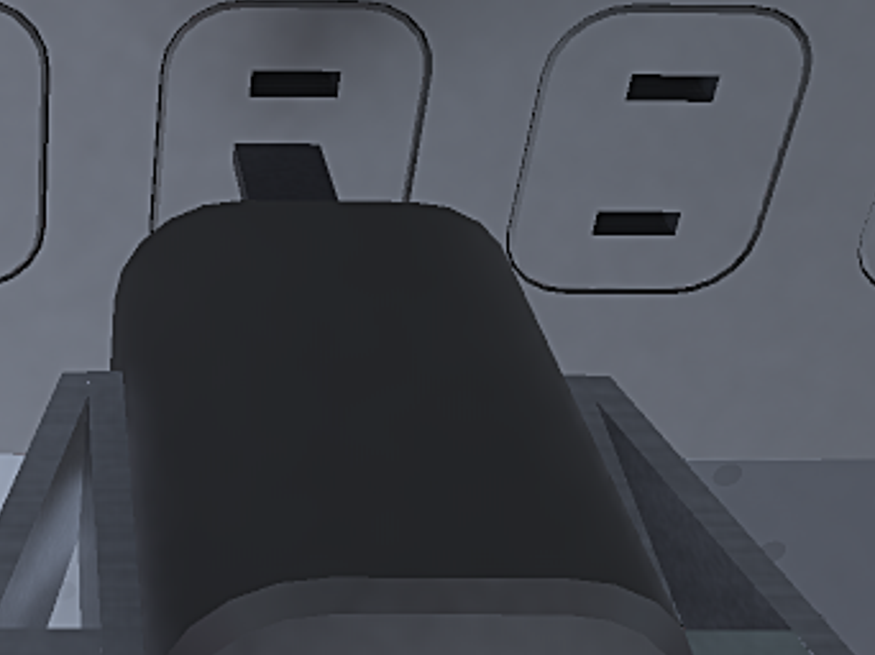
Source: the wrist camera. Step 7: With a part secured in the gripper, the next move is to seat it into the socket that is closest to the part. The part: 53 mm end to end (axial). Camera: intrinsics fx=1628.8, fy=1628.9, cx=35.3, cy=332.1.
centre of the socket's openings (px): (286, 153)
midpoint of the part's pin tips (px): (266, 224)
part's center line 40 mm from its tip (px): (361, 595)
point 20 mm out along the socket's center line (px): (325, 286)
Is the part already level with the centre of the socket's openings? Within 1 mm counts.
no
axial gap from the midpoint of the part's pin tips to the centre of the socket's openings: 12.6 mm
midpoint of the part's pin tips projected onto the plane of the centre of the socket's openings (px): (246, 145)
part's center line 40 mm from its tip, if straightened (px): (361, 595)
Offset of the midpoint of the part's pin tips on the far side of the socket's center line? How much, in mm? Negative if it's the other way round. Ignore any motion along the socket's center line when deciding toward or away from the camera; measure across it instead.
-1.8
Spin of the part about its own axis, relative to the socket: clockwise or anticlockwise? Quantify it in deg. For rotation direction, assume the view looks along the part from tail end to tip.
0 deg
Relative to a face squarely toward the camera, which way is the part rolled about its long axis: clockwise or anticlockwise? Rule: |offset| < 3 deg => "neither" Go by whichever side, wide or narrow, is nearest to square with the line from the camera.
clockwise
